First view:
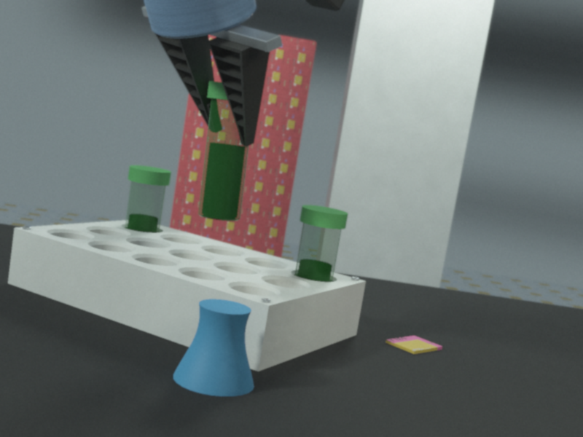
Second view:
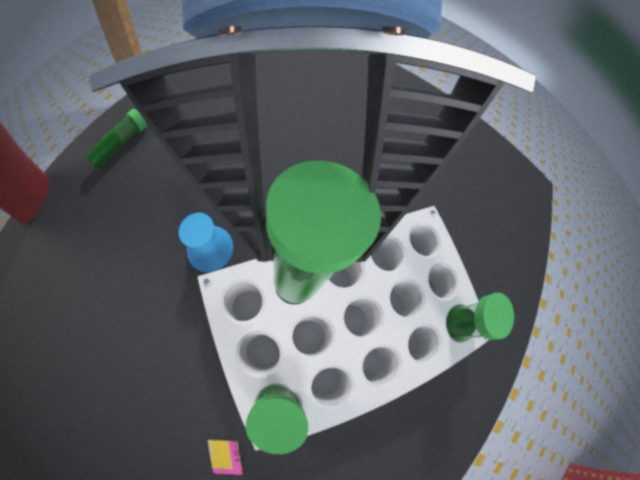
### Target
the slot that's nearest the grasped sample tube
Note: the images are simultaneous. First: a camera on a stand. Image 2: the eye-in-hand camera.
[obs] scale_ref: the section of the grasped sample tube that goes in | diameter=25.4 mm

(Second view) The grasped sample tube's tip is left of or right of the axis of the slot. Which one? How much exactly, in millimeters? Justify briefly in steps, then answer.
Lower end at [296, 280], slot at [294, 284]
Gap along the axis ≈ 35.0 mm
Pushed straight in, it lands at [294, 292]
Its miss has a component of 0.3 px left
Scale that way ≈ 1.48 px/mm
Offset = 0.3 / 1.48 = 0.2 mm
Answer: 0.2 mm left
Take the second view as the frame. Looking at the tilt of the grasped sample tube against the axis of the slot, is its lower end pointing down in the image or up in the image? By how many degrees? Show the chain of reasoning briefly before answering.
Lower end at [296, 280]
50 mm back along its center line: [309, 247]
If it were straight, that would be at [303, 248]
The difference has a component of 1.3 px up in the image
At about 2.59 px/mm, that's 1.3 / 2.59 = 0.5 mm
Its top leans asin(0.5 / 50) = 1° that way, so its lower end points down in the image
Answer: 1 degree down
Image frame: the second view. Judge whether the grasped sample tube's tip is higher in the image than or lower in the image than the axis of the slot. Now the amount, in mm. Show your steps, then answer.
Lower end at [296, 280], slot at [294, 284]
Gap along the axis ≈ 35.0 mm
Pushed straight in, it lands at [294, 292]
Its miss has a component of 7.2 px down in the image
Scale that way ≈ 1.45 px/mm
Offset = 7.2 / 1.45 = 5.0 mm
Answer: 5.0 mm lower
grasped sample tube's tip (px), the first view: [219, 217]
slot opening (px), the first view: [203, 273]
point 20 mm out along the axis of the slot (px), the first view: [208, 241]
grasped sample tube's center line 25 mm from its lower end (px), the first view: [223, 176]
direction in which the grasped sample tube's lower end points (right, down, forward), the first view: [-0.12, 0.99, 0.12]
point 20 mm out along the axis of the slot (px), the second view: [295, 277]
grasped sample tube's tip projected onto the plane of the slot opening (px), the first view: [210, 273]
